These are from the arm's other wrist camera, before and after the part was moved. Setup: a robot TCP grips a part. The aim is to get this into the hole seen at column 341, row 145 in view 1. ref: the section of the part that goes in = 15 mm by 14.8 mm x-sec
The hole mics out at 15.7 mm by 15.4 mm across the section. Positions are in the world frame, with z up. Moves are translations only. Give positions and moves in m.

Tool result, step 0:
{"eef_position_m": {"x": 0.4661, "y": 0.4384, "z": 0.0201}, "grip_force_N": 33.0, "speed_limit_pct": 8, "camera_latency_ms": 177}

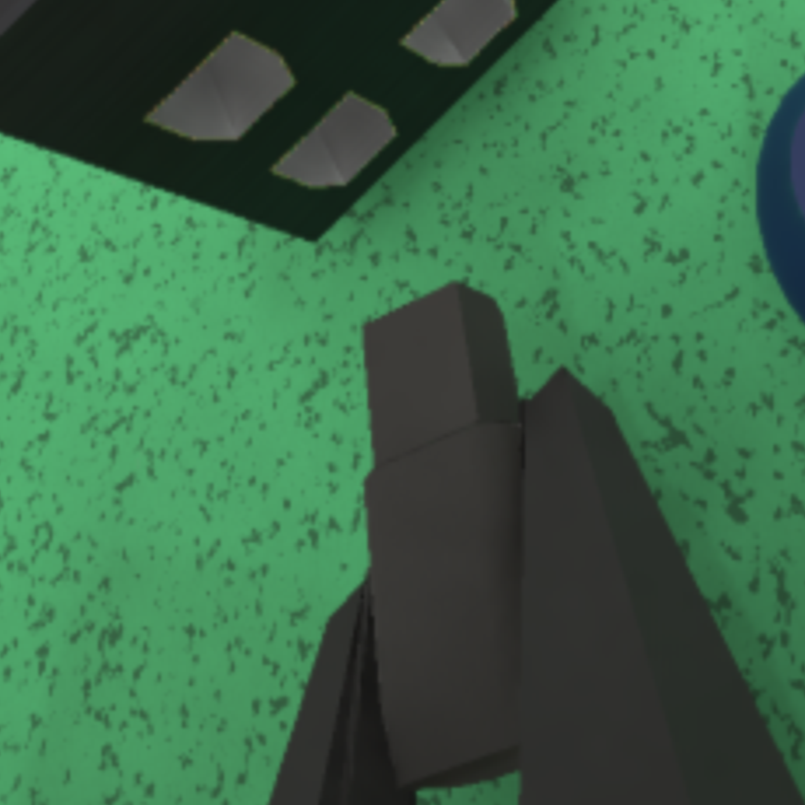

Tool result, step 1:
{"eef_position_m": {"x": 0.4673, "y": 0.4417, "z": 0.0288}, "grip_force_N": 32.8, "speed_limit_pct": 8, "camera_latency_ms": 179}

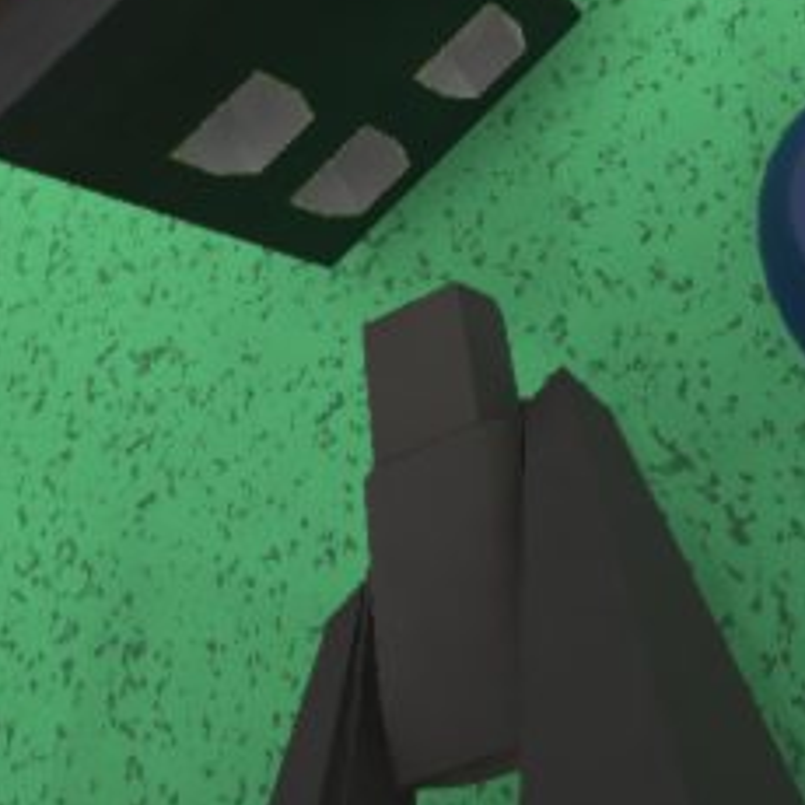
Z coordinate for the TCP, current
0.0288 m

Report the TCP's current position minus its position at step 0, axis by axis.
{"x": 0.0012, "y": 0.0033, "z": 0.0087}
